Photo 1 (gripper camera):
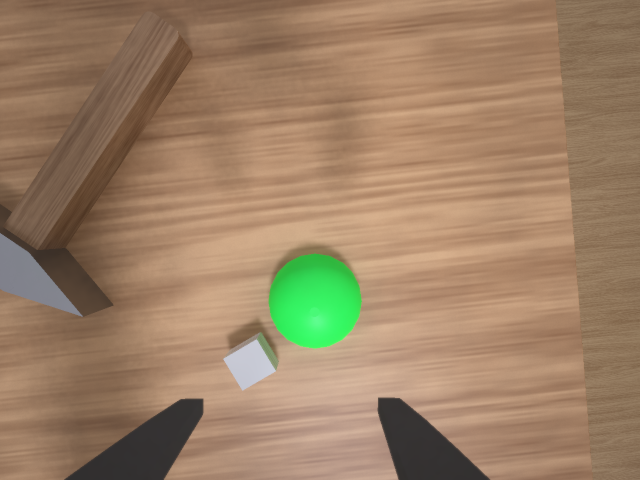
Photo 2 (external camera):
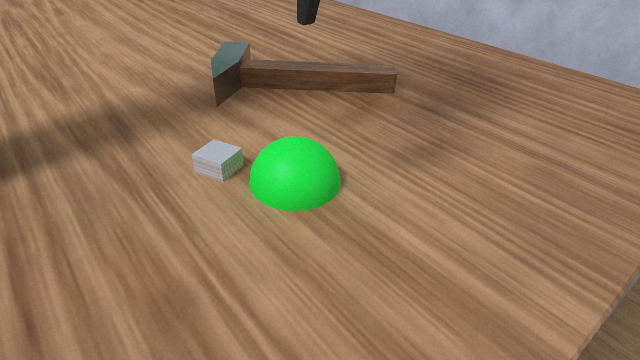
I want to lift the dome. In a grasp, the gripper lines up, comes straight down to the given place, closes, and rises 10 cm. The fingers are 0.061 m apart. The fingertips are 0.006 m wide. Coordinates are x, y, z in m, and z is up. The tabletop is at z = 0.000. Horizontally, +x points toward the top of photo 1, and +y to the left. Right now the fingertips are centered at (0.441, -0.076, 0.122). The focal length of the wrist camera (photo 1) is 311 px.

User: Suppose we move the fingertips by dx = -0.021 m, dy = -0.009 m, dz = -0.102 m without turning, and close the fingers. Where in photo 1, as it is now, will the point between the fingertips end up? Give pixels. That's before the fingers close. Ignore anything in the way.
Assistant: (317, 350)

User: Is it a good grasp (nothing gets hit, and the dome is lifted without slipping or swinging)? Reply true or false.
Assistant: false
